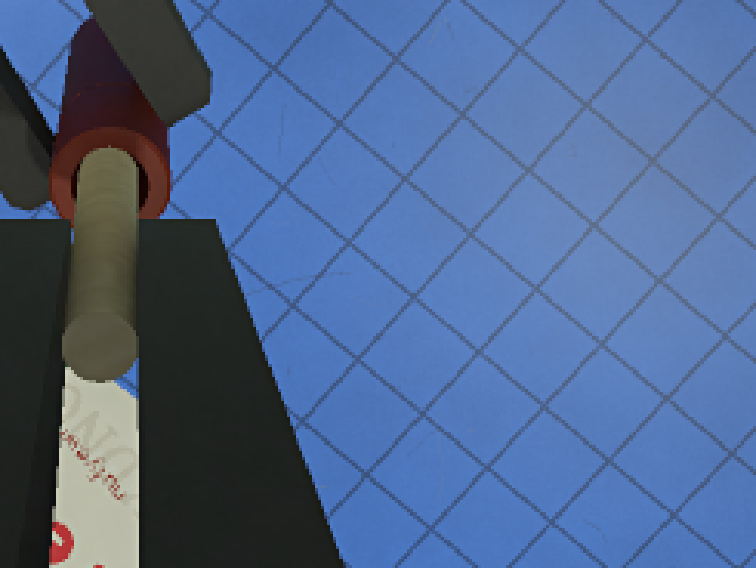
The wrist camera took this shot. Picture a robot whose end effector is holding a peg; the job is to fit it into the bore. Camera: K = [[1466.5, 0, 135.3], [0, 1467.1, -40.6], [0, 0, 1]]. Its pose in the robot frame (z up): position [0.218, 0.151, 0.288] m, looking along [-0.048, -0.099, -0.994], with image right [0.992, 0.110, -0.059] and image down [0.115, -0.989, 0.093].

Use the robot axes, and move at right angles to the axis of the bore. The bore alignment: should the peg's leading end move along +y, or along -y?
-y
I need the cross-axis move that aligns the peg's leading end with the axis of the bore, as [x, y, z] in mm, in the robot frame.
[0.3, -1.5, -0.2]
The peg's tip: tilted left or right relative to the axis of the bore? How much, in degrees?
0.0 degrees
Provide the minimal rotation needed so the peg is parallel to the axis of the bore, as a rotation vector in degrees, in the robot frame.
[0, 0, 0]
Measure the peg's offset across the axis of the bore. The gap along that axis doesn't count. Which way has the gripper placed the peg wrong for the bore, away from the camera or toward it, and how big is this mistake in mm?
Toward the camera, 2 mm.
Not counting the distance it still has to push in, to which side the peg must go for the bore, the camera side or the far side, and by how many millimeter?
To the far side, 2 mm.
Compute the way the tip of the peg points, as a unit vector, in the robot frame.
[-0.07, 0.12, -0.99]
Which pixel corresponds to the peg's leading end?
(108,175)
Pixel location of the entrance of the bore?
(109,186)
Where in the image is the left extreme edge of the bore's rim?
(70,184)
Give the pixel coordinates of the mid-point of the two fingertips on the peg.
(104,252)
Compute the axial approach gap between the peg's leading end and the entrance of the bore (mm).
1
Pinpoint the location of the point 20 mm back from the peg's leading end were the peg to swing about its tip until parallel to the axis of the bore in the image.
(104,262)
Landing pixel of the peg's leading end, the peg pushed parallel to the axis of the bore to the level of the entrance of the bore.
(108,171)
